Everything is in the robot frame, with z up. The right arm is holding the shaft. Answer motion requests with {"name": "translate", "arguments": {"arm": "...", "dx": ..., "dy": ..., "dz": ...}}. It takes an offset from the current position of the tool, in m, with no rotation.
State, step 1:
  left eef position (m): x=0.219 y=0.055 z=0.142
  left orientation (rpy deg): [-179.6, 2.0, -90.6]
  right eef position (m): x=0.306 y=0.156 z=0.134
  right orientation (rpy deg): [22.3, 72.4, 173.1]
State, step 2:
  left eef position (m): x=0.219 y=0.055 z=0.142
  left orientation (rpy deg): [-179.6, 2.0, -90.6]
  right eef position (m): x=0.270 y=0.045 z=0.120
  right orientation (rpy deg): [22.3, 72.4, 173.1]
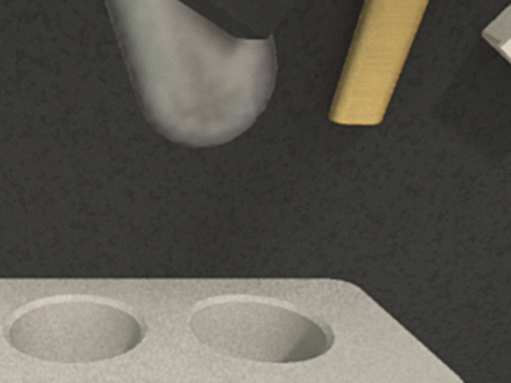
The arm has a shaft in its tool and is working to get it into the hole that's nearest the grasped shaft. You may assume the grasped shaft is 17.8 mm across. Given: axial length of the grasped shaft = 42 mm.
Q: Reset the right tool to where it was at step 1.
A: {"name": "translate", "arguments": {"arm": "right", "dx": 0.036, "dy": 0.111, "dz": 0.014}}
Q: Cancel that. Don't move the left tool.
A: {"name": "translate", "arguments": {"arm": "left", "dx": 0.000, "dy": 0.000, "dz": 0.000}}
